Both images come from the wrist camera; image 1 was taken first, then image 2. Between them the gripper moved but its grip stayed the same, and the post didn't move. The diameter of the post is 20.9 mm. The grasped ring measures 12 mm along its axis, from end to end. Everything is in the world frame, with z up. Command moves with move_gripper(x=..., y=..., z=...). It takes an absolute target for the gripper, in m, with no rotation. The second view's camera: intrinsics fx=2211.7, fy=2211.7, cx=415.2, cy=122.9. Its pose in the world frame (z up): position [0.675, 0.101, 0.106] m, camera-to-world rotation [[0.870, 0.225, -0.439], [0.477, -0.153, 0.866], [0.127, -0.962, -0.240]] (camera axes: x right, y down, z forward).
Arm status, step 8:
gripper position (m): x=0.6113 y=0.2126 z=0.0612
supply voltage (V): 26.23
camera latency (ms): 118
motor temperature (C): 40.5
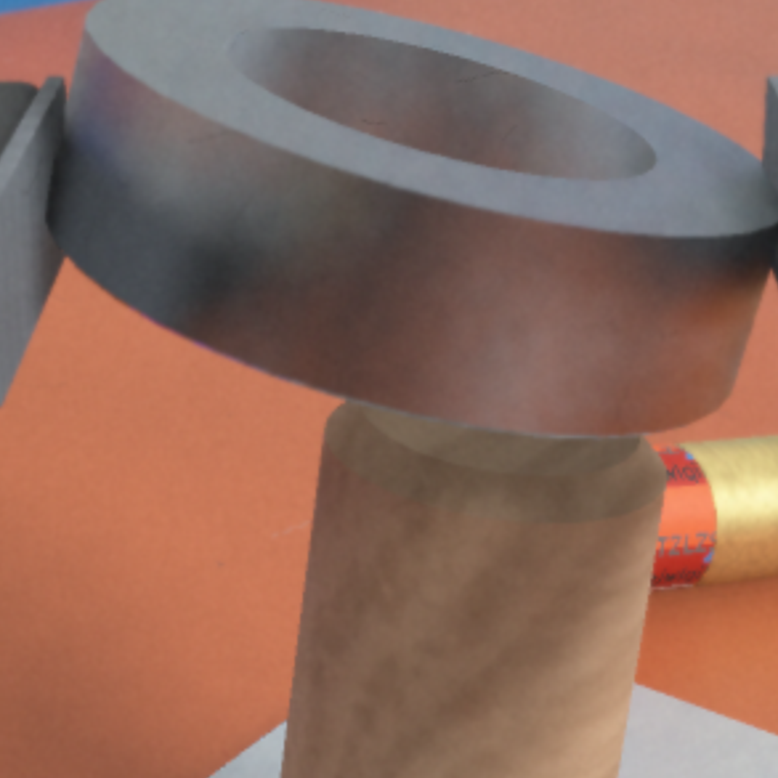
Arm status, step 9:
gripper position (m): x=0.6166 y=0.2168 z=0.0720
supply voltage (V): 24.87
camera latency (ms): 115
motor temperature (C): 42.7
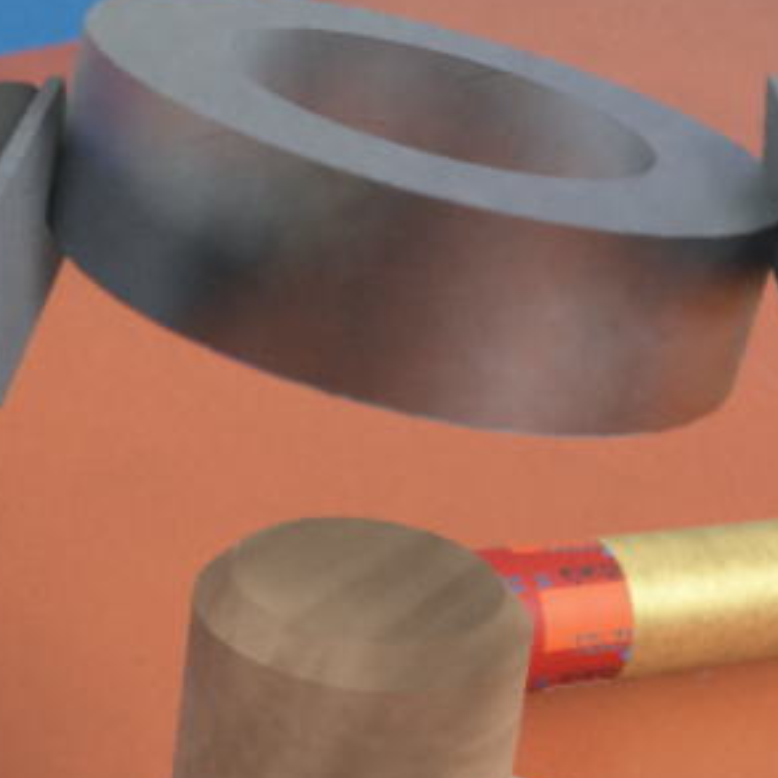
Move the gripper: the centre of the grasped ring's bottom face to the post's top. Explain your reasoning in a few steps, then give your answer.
Now at x=0.6166 y=0.2168 z=0.0720
Move by x=0.0013 y=-0.0006 z=-0.0184
x: 0.6166 + 0.0013 = 0.6179
y: 0.2168 - 0.0006 = 0.2162
z: 0.0720 - 0.0184 = 0.0536
Final answer: move_gripper(x=0.6179, y=0.2162, z=0.0536)
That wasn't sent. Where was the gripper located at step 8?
x=0.6113 y=0.2126 z=0.0612
